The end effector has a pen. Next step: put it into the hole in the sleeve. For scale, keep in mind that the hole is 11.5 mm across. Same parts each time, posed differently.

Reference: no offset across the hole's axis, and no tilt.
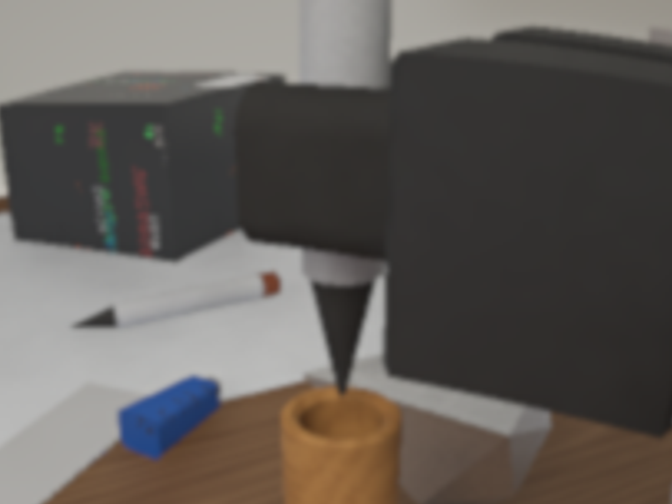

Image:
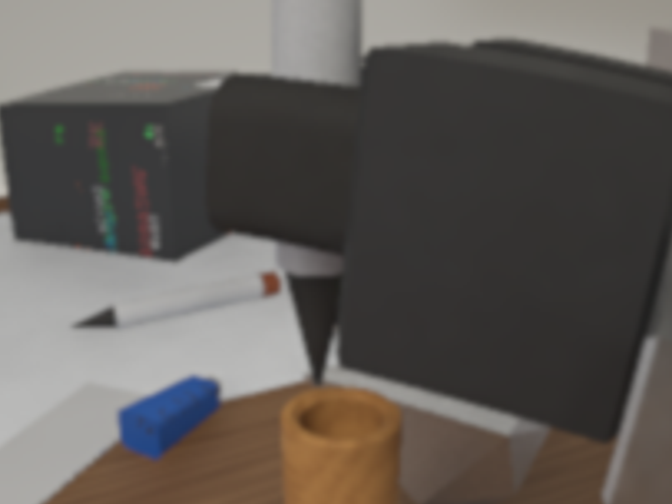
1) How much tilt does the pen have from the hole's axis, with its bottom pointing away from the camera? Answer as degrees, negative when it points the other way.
0.0
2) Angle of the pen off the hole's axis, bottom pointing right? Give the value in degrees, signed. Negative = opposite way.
0.0
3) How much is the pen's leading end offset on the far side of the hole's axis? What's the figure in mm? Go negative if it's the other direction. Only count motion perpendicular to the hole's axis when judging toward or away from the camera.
1.6
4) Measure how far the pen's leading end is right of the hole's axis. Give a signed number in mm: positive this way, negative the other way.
-3.2
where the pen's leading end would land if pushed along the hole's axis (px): [318, 407]

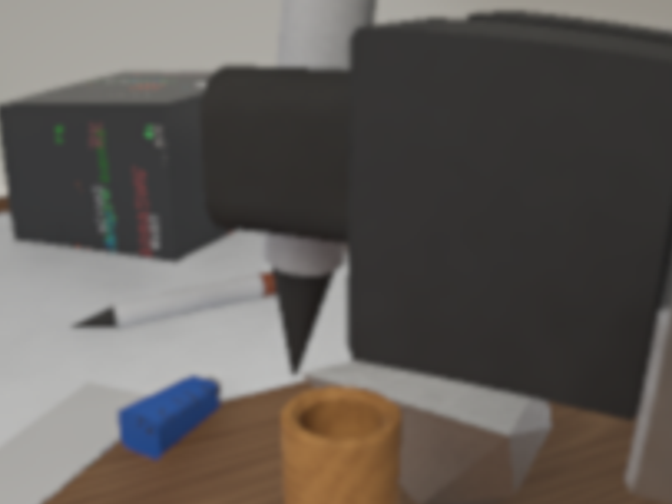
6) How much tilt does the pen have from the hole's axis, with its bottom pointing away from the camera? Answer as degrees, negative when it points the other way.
6.0
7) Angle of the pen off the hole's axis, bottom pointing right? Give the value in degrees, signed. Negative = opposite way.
-5.2
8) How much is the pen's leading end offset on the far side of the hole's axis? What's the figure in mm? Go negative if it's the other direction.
3.1
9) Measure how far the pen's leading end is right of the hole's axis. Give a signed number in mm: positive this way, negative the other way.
-6.3
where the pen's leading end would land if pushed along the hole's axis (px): [295, 402]

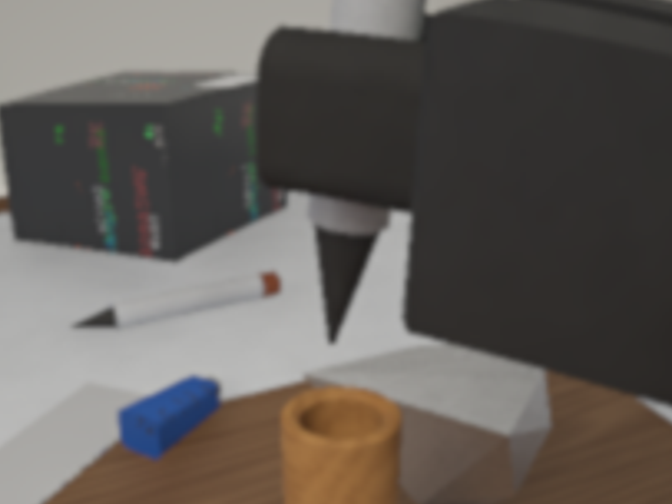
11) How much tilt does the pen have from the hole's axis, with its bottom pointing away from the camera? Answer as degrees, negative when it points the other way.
2.6
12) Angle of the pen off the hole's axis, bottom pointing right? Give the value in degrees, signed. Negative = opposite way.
-6.6
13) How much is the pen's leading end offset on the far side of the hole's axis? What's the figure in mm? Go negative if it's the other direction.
2.1
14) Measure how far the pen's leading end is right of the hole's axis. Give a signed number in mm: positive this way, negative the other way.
-1.4
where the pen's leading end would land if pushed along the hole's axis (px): [331, 405]

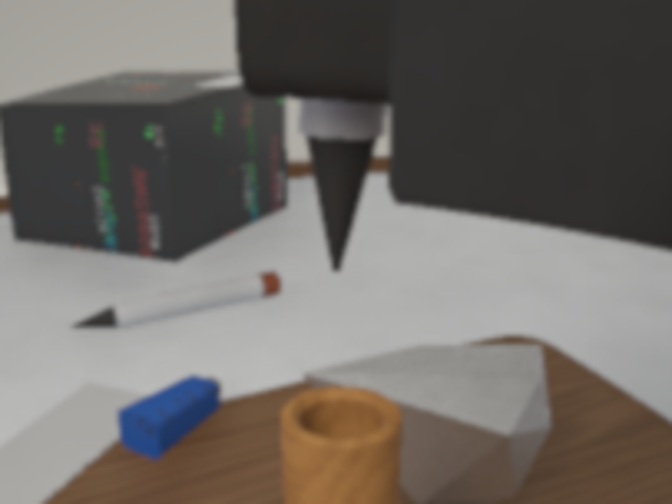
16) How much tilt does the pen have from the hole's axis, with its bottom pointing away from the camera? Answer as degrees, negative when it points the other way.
-4.2
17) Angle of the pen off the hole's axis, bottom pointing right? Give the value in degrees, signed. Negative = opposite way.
-1.9
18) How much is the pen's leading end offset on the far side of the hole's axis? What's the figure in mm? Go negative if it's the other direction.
1.2
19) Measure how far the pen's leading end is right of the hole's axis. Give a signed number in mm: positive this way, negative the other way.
-0.8
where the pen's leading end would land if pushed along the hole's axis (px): [335, 408]

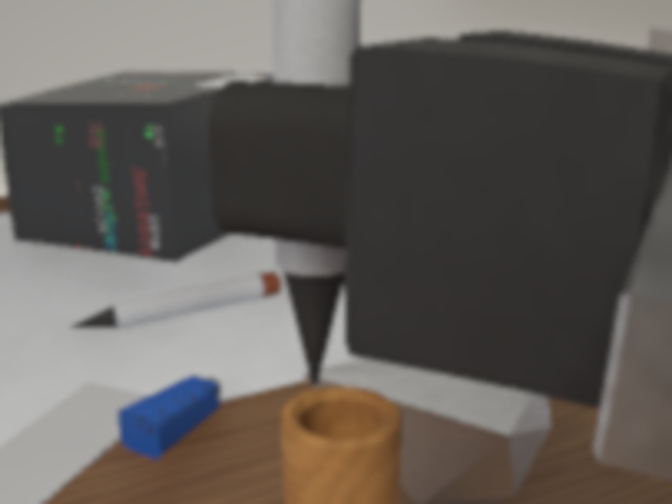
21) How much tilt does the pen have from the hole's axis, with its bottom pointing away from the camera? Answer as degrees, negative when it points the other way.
-1.2
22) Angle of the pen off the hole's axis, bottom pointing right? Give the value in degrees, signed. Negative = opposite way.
-0.6
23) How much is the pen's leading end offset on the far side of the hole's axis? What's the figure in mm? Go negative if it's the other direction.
4.5
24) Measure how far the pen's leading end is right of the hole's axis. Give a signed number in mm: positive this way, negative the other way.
-3.7
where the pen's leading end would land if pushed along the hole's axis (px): [314, 397]

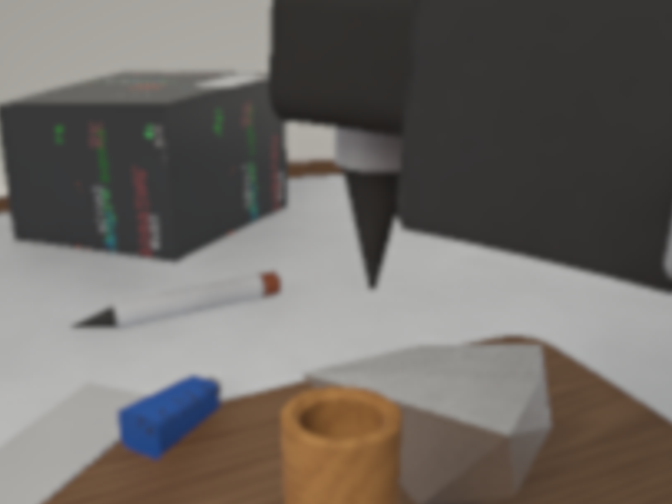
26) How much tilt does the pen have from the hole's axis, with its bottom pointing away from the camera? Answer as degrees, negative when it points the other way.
0.0
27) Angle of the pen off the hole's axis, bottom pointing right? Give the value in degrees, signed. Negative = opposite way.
0.0
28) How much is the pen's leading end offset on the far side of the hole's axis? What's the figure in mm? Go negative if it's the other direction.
7.0
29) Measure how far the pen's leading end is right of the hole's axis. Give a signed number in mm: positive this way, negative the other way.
3.8
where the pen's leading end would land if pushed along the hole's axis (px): [369, 388]

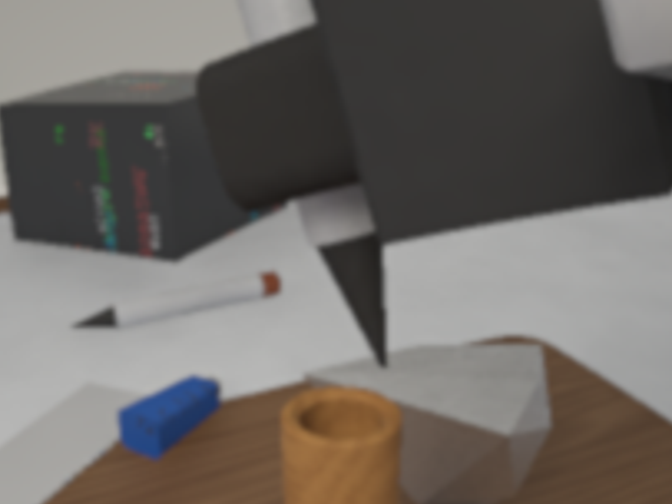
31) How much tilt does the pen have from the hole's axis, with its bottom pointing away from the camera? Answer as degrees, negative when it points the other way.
-13.0
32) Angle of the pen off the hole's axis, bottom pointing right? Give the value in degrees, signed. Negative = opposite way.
16.1
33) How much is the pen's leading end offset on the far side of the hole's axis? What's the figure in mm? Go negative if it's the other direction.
-2.1
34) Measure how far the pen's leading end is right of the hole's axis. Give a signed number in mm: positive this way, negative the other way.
5.4
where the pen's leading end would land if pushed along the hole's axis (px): [382, 421]
